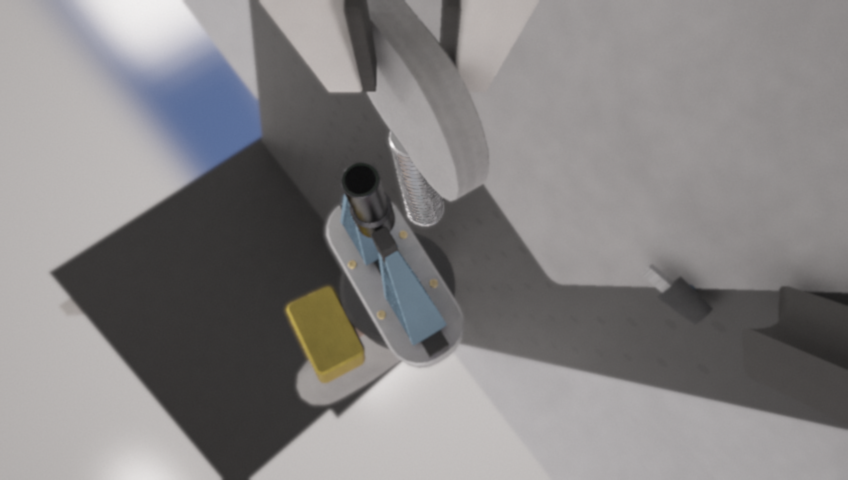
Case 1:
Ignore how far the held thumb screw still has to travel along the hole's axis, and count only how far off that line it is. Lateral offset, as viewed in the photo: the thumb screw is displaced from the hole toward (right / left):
Right
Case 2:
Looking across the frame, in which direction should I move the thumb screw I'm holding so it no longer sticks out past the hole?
To the left.
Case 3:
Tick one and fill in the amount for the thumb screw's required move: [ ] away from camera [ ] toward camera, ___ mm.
Away from camera, 27.4 mm
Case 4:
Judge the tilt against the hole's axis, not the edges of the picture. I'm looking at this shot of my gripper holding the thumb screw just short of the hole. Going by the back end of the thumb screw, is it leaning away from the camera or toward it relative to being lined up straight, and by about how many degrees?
Away from the camera, 6°
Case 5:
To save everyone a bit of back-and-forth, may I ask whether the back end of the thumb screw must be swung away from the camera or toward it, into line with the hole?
Toward
